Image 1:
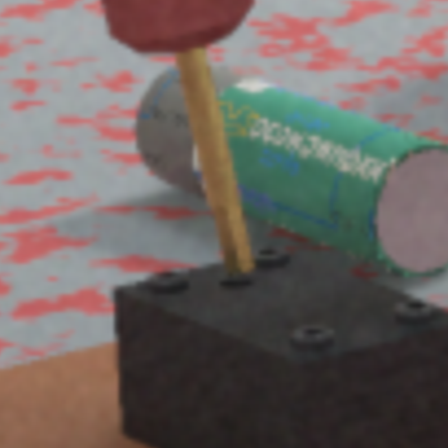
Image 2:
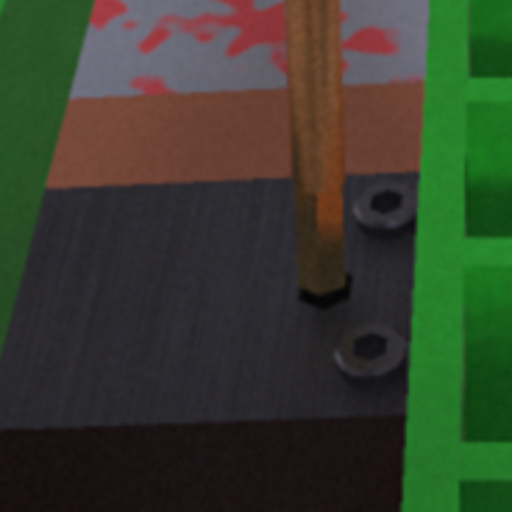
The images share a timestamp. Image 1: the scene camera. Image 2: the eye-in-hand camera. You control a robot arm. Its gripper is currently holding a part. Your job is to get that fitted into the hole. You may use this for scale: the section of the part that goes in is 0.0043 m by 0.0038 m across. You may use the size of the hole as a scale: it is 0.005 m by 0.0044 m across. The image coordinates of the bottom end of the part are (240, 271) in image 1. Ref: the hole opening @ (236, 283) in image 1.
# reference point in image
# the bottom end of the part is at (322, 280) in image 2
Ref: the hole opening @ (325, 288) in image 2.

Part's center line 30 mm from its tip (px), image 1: (191, 60)
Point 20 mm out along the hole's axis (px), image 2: (290, 100)
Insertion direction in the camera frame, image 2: [0.10, 0.85, 0.52]
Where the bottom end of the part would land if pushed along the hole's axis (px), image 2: (324, 294)
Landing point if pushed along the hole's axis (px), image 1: (241, 282)
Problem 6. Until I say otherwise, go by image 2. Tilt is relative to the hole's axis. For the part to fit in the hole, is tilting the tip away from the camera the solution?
Yes
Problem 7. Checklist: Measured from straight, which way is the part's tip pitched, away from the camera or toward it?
The tip is pitched 6° toward the camera.
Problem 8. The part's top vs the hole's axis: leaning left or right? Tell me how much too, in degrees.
Right, 7°
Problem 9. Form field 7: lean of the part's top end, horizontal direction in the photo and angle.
Right, 7°
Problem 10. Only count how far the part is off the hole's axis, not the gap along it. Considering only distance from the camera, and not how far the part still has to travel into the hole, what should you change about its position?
Move it farther from the camera
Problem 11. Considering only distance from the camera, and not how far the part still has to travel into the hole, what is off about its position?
It is too close to the camera
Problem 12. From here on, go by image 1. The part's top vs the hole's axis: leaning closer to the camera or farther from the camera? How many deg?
0°
